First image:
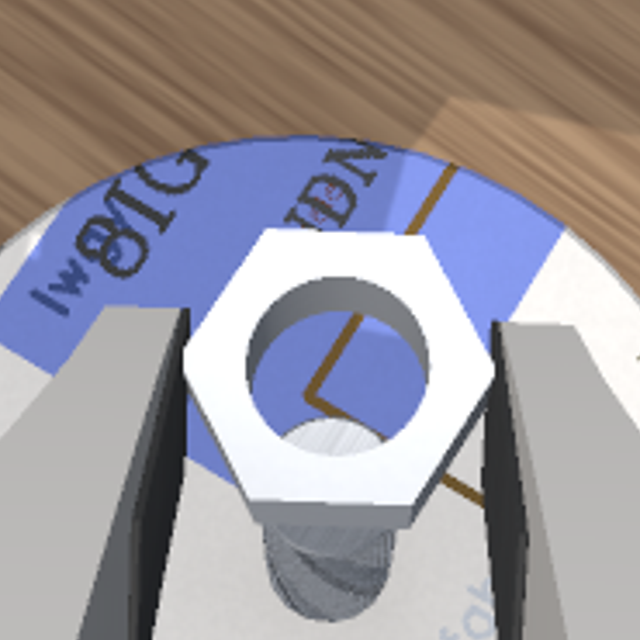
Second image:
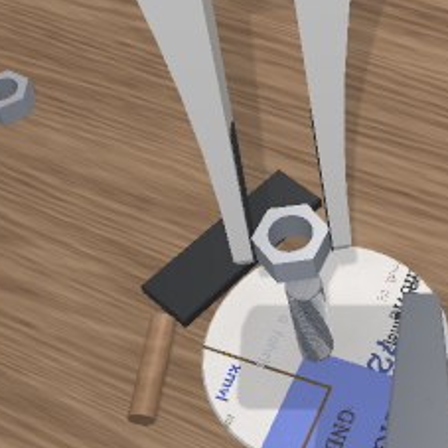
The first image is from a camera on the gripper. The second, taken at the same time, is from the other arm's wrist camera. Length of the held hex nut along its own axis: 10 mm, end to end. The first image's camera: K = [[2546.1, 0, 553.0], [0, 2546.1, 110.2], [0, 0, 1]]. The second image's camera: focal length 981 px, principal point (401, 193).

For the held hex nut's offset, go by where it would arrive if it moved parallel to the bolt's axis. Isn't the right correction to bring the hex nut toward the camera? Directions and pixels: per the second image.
No
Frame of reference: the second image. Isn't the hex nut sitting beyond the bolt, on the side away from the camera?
No
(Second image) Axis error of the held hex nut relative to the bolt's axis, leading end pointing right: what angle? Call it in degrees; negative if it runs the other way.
-1
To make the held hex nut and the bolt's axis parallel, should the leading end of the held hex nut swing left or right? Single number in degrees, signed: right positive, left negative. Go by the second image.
1
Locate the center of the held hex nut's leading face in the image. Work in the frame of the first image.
(339, 396)
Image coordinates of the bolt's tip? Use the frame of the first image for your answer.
(330, 485)
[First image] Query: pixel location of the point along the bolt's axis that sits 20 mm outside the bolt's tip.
(330, 435)
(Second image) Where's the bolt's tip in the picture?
(303, 284)
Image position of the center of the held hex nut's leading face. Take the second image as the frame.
(294, 253)
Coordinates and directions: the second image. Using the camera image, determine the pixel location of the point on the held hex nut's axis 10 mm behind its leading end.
(290, 233)
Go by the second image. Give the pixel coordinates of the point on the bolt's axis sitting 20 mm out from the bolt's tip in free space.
(295, 247)
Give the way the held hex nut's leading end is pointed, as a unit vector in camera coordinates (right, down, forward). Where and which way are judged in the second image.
[0.02, 0.61, 0.79]
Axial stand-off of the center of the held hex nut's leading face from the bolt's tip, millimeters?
21.1 mm
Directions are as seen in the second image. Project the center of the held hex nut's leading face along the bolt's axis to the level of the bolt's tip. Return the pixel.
(302, 292)
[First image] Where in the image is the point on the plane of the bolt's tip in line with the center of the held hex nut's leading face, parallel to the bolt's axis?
(338, 451)
